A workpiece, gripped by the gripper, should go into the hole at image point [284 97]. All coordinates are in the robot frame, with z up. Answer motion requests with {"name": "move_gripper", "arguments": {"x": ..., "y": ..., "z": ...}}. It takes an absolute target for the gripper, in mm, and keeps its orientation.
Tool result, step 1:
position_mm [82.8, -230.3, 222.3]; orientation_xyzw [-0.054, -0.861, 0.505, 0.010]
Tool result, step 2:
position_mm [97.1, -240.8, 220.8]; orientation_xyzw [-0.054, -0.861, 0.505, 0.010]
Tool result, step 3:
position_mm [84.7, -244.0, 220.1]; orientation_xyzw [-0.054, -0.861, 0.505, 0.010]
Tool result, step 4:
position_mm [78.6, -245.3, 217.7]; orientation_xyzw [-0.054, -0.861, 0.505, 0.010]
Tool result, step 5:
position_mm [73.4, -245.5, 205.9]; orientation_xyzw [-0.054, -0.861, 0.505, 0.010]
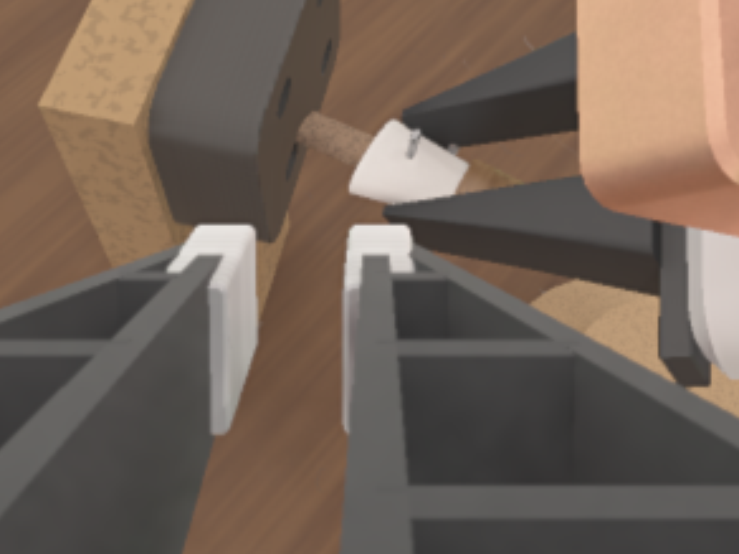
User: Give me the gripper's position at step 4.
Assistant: [78.6, -245.3, 217.7]

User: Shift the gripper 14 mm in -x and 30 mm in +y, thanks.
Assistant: {"name": "move_gripper", "arguments": {"x": 59.4, "y": -215.5, "z": 205.9}}
